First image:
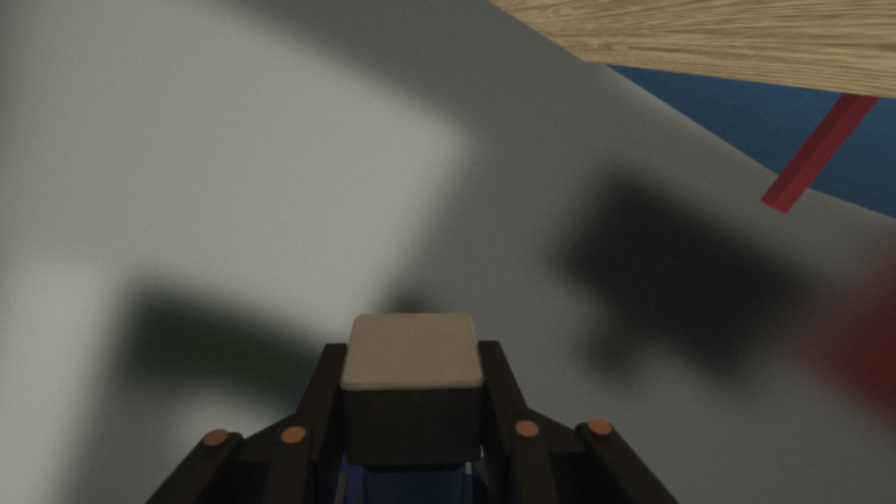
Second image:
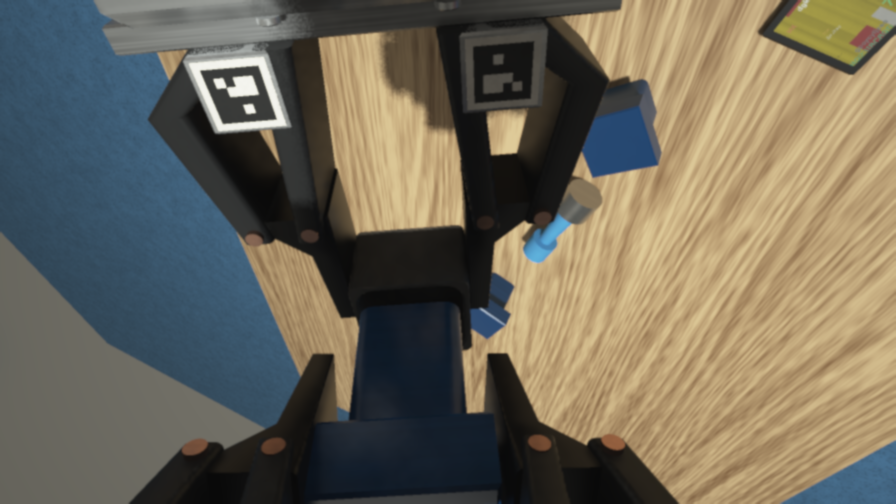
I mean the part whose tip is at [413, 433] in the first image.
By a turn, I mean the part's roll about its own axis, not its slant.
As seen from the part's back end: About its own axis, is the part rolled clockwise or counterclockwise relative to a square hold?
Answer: Counterclockwise

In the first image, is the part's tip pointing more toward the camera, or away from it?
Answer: Toward

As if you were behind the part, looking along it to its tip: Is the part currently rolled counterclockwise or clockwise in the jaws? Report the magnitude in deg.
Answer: Counterclockwise, 7°

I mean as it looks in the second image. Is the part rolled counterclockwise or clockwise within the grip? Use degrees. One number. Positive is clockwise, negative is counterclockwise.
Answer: -7

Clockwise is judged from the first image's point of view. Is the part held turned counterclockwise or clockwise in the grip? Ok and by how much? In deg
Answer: Clockwise, 7°
